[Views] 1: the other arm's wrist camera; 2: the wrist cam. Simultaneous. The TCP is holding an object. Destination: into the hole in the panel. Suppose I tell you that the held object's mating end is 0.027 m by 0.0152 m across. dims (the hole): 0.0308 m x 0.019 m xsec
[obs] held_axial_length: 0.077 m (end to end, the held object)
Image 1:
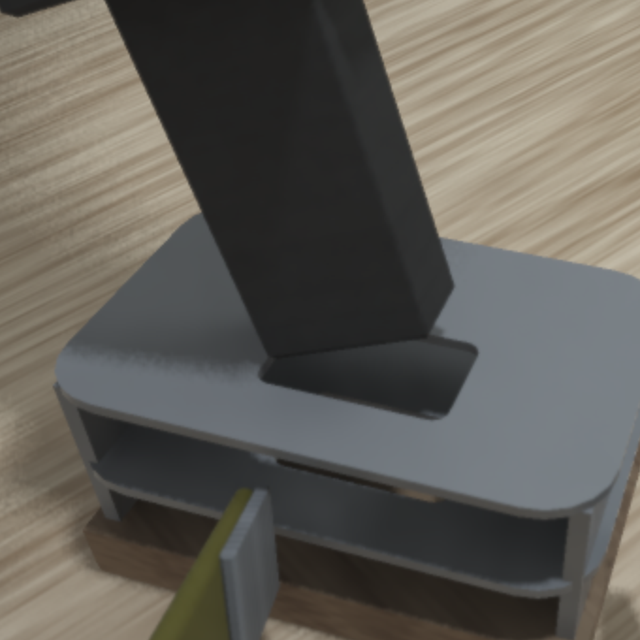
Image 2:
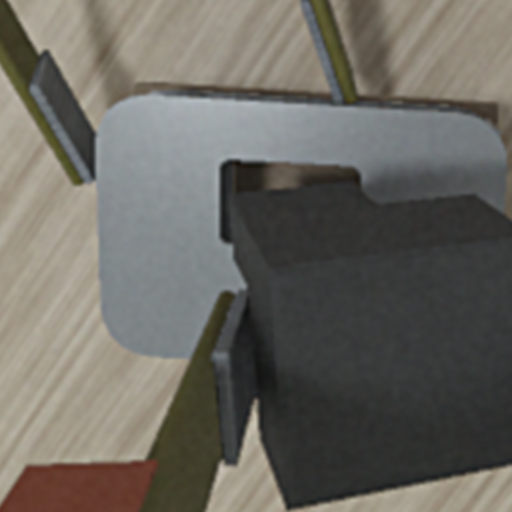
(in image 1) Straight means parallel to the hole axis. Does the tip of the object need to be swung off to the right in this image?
No.
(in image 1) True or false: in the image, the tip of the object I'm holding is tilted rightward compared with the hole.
True
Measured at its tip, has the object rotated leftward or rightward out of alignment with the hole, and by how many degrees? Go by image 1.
Rightward, 15°
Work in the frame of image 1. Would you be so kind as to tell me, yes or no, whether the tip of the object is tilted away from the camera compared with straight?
No
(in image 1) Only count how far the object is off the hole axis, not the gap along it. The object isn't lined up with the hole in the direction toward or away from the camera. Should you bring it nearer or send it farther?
Nearer
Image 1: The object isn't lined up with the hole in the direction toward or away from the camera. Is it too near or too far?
Too far
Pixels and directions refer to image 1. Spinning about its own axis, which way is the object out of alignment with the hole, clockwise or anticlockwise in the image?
It's out anticlockwise.
